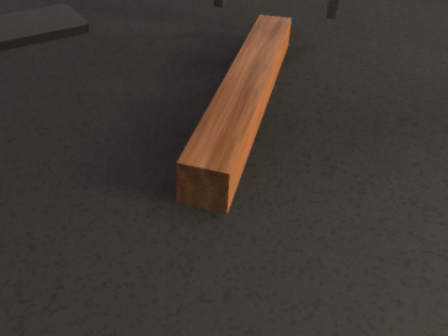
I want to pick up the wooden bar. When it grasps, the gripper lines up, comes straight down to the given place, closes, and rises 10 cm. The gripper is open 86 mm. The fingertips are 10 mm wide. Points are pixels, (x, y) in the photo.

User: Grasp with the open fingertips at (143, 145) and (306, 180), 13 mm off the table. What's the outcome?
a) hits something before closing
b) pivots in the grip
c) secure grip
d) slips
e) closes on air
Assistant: c
